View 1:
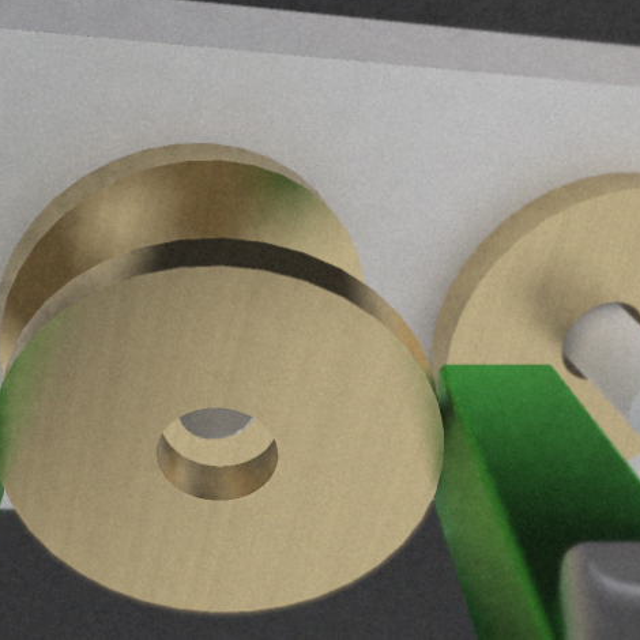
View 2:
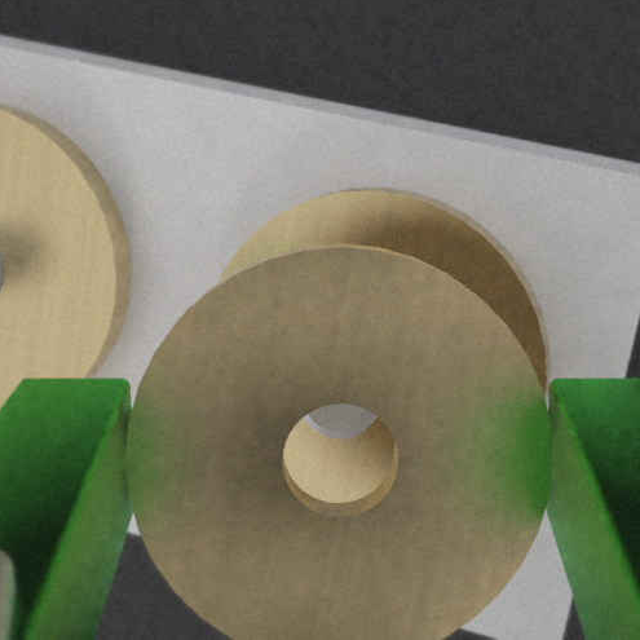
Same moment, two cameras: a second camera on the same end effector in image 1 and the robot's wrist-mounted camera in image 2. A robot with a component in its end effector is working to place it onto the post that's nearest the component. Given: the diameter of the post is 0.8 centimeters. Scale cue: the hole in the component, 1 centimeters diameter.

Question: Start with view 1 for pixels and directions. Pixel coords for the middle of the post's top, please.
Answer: (223, 409)

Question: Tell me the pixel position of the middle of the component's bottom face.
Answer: (219, 421)

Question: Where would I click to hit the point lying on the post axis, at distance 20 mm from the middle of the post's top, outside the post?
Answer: (291, 556)

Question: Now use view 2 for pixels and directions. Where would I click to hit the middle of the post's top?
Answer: (334, 400)

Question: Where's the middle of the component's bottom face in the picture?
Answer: (338, 448)

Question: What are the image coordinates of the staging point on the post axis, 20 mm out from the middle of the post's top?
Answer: (268, 466)

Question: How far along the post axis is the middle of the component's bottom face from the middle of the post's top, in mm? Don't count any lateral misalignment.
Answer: 5.5 mm

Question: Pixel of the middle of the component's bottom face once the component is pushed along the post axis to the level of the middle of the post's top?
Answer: (353, 431)

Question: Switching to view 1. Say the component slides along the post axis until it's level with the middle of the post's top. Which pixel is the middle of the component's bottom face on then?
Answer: (203, 386)

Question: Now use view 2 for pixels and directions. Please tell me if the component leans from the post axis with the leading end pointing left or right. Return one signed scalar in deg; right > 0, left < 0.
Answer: -16.7

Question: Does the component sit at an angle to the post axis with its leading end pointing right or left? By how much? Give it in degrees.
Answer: 16.7° left

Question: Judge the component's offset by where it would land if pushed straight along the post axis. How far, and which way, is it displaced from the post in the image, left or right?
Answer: 1.9 mm right

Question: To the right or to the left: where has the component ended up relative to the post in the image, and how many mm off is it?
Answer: To the right, 1.9 mm

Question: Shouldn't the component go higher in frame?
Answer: Yes

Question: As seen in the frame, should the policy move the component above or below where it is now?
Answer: Above

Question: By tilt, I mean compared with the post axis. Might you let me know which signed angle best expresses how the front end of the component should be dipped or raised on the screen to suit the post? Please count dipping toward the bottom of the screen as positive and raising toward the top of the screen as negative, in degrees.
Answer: -3.7°

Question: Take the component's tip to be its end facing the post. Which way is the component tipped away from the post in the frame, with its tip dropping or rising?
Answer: dropping

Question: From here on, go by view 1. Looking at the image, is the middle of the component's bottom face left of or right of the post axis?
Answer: Left

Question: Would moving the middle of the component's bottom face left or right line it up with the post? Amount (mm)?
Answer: 0.8 mm right
